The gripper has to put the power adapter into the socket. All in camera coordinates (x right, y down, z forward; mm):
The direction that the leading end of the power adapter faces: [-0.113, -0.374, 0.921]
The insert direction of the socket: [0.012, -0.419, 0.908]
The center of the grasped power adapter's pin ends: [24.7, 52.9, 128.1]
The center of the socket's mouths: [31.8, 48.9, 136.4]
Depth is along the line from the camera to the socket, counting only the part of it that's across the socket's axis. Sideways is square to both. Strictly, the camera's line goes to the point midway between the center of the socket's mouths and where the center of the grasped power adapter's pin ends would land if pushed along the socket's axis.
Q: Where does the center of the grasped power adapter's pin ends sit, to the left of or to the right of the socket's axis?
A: Left
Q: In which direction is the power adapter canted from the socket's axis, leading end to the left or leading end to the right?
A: Left
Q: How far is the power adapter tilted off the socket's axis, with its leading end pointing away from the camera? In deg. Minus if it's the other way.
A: +1
